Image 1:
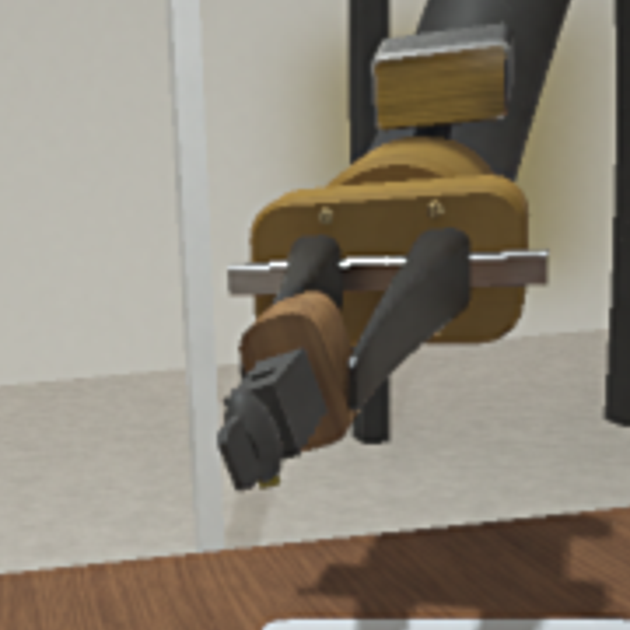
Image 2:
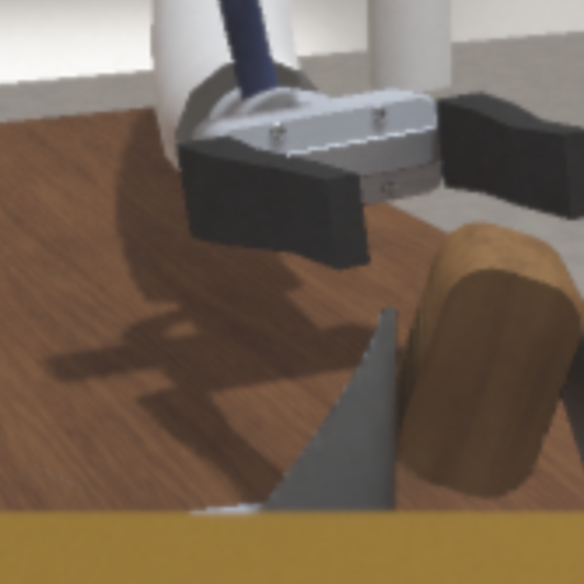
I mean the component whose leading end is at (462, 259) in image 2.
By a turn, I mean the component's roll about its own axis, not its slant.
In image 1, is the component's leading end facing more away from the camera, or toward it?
toward
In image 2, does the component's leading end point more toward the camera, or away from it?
away
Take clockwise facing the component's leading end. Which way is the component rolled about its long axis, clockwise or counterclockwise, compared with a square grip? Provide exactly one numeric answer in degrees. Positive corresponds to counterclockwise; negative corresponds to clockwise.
18
